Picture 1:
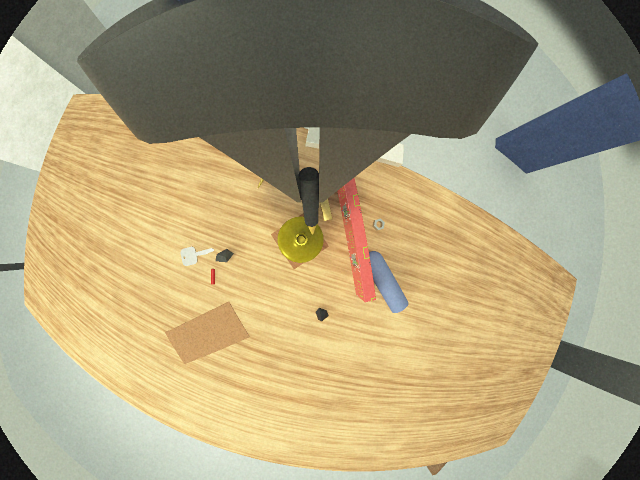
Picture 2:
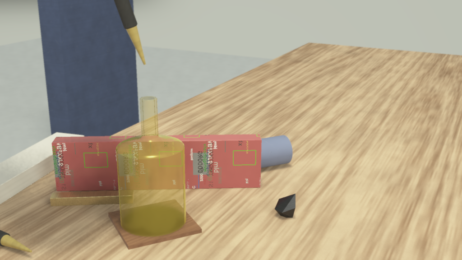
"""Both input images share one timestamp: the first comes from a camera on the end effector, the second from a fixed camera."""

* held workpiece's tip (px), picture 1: x=312, y=233
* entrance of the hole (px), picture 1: x=301, y=239
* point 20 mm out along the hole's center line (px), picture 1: x=301, y=238
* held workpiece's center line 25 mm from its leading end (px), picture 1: x=311, y=223
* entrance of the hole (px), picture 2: x=148, y=98
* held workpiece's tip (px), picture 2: x=144, y=64
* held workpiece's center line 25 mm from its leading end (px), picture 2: x=133, y=33
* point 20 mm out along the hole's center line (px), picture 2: x=147, y=72
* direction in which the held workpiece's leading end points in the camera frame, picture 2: [0.29, 0.89, 0.35]
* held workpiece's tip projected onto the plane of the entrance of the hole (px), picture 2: x=146, y=94
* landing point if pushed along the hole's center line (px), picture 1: x=310, y=234

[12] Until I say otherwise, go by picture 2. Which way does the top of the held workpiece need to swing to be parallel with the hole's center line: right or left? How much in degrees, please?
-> 17° right

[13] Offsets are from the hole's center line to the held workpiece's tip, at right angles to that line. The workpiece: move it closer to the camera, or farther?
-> Closer

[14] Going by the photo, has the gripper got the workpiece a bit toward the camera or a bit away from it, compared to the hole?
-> A bit away from the camera, 10.5 mm.

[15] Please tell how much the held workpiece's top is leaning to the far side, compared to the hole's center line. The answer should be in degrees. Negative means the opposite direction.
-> 0

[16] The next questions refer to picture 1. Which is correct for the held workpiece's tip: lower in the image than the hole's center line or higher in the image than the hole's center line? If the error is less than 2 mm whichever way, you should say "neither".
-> higher

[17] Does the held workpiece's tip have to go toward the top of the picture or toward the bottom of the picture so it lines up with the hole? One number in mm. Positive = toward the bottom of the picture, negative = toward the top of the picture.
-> +4.3

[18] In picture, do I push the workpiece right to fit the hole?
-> No

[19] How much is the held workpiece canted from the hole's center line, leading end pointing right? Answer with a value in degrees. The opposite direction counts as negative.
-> +5
